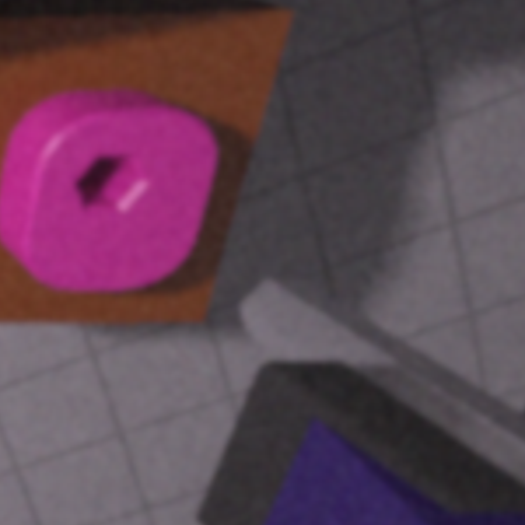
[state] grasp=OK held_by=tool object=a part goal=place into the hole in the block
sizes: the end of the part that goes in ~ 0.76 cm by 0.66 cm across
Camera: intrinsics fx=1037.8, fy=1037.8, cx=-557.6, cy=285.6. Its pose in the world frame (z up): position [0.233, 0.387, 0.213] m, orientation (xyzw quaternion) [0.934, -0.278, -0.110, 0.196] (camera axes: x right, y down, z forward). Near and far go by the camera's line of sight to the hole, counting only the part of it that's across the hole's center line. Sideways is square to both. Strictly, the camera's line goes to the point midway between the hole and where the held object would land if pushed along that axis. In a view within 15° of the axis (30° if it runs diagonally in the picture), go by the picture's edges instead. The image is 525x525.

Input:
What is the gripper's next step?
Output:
Tilt the part's rear end 6° towards the camera, pivoting on its tip. Twist it 3° counterclockwise, as seen from its rear end. Move the part 0.06 cm up in the image and 0.17 cm towards the camera. Then push it straight in.
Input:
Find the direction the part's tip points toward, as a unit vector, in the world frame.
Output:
[-0.06, 0.08, -0.99]
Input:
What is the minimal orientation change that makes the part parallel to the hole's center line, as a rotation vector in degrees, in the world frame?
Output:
[-5, -4, 0]
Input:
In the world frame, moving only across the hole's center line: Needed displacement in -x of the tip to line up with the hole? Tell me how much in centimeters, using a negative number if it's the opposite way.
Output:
0.02
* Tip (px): (270, 302)
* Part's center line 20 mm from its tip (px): (420, 402)
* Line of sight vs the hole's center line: 33°
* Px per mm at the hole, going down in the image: 7.8
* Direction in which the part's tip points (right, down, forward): [0.00, -0.46, 0.89]
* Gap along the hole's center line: 3.55 cm
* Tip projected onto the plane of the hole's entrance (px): (116, 192)
